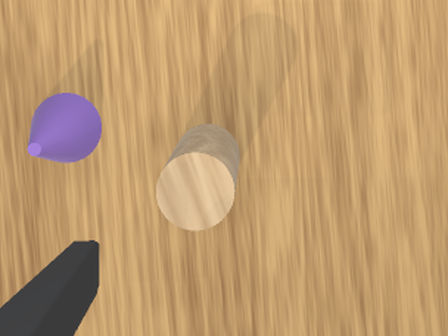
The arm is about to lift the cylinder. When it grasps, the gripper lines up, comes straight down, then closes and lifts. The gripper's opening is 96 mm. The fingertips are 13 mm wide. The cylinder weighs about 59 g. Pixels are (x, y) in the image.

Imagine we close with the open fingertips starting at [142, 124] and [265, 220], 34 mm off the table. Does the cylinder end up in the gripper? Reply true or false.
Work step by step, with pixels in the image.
Way in: clear.
The fingers overlap it by 33 mm from their tips.
Width at the pads: 42 mm
Once gripped, the pads press on it head-on.
Weight: about 59 g
Center of mass: [202, 171], 1 mm horizontally from the middle of where it's gripped
The pads can hold that.
Answer: true
